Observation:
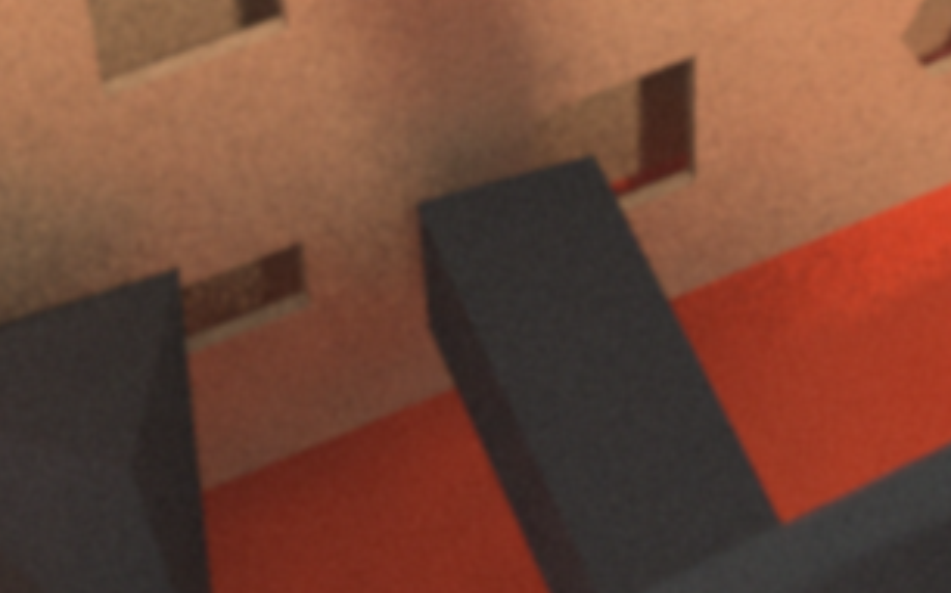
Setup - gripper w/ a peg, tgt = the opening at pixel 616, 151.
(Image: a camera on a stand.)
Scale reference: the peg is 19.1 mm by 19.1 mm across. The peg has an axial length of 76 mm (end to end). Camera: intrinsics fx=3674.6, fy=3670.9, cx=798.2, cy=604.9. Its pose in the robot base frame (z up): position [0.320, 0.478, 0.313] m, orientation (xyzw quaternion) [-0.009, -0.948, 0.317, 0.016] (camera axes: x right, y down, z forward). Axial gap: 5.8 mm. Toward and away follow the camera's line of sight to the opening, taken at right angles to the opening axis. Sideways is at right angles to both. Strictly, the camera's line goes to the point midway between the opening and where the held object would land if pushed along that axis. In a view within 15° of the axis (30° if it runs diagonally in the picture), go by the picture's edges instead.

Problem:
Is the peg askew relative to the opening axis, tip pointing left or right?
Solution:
Right
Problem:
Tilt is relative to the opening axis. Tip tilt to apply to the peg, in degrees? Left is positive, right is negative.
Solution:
+7°
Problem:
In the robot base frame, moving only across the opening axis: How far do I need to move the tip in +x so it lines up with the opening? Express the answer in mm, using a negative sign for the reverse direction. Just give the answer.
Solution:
-14
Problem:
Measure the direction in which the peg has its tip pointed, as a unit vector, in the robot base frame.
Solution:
[0.35, -0.94, -0.01]
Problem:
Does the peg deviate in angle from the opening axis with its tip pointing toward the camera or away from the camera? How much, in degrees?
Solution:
Away, 3 deg
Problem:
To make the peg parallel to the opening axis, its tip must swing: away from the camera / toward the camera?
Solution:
Toward
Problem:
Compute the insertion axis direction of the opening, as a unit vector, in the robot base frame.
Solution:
[0.48, -0.88, 0.00]
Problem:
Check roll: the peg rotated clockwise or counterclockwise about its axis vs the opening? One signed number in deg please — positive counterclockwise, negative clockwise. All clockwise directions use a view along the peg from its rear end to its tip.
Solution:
0
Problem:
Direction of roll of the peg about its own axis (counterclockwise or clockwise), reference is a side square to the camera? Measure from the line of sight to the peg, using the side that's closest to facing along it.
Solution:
Clockwise
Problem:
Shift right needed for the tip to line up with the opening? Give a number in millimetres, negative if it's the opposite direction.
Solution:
15
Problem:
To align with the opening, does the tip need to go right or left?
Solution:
Right
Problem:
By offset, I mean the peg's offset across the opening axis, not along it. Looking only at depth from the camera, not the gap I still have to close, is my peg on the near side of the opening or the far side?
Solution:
It's on the near side.
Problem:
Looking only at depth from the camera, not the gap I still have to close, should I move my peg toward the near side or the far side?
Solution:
Toward the far side.
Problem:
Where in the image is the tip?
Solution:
[509, 241]
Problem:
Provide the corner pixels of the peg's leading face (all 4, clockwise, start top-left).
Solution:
[416, 201], [594, 153], [599, 279], [427, 327]
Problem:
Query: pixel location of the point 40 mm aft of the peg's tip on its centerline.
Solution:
[645, 523]
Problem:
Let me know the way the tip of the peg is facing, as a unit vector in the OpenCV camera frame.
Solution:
[-0.37, -0.74, 0.56]
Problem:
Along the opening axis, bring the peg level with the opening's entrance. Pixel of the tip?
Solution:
[484, 205]
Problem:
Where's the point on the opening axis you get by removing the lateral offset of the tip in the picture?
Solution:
[642, 186]
